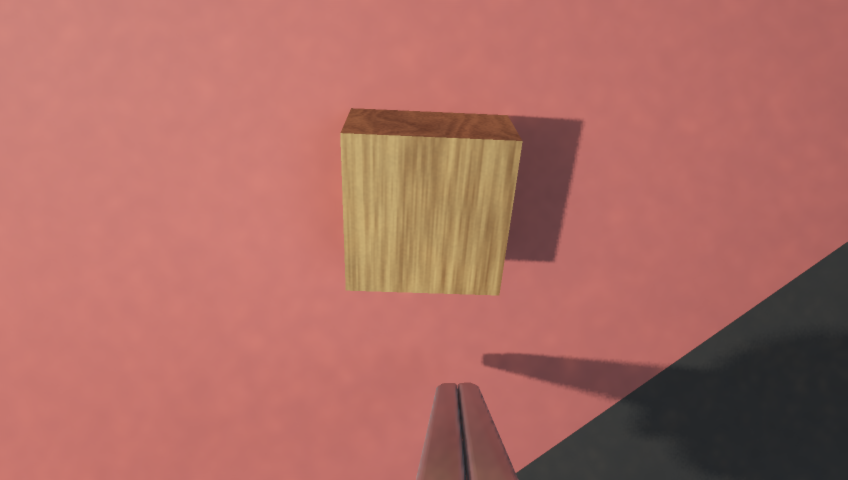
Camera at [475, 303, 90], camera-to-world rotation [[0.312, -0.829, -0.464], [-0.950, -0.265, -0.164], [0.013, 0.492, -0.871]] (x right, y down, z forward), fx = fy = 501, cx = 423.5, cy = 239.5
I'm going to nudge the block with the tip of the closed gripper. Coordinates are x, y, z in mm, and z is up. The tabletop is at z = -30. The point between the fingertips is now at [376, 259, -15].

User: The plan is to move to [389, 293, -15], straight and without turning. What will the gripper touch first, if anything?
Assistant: Nothing

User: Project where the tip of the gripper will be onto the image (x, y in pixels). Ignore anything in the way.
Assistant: [353, 324]

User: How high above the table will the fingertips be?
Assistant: 15 mm

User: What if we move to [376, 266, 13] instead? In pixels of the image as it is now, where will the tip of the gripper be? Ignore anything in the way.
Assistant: [438, 469]
